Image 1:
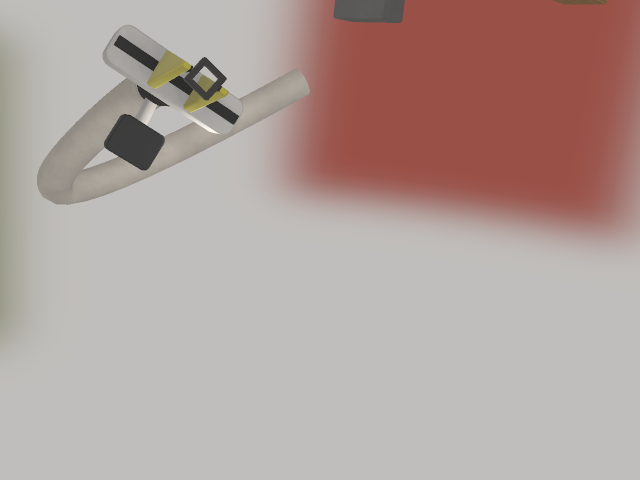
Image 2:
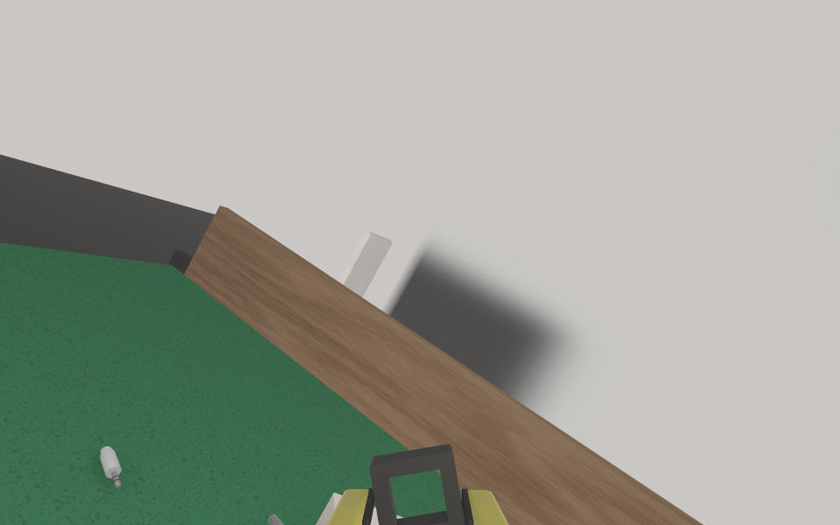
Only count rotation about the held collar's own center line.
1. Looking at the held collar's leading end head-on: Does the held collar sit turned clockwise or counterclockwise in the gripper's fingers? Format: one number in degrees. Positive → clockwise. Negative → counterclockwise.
10
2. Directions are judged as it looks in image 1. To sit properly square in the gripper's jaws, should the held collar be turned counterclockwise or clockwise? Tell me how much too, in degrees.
10° counterclockwise
